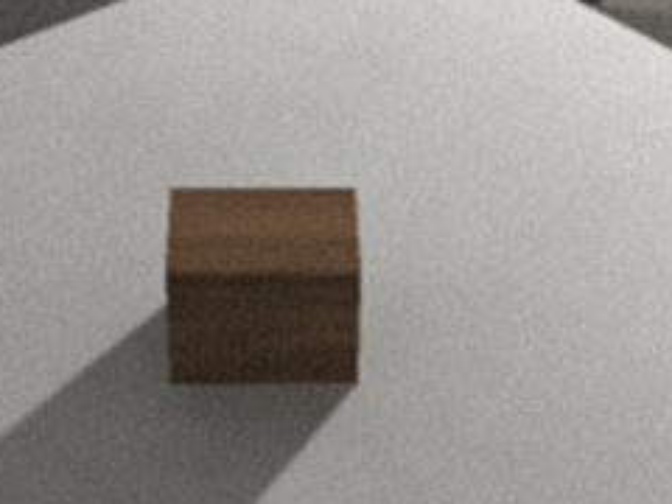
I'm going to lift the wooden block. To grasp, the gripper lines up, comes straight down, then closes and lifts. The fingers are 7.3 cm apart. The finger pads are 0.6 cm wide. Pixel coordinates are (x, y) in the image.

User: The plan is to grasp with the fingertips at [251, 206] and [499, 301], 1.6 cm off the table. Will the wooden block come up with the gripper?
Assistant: No
